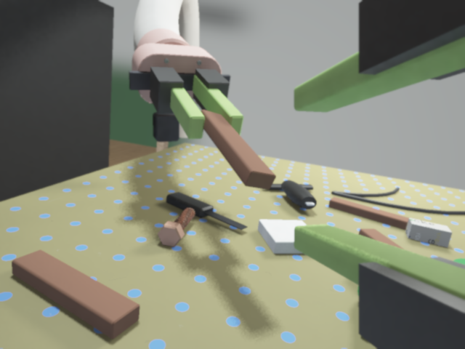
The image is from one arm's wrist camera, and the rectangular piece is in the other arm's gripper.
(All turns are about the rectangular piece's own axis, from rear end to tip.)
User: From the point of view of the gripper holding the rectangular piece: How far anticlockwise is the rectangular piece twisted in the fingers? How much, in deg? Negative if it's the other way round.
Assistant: 16.1

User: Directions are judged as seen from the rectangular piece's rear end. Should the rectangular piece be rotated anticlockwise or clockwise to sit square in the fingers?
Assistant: Clockwise

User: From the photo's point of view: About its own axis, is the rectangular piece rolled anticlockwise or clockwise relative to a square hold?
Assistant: Clockwise
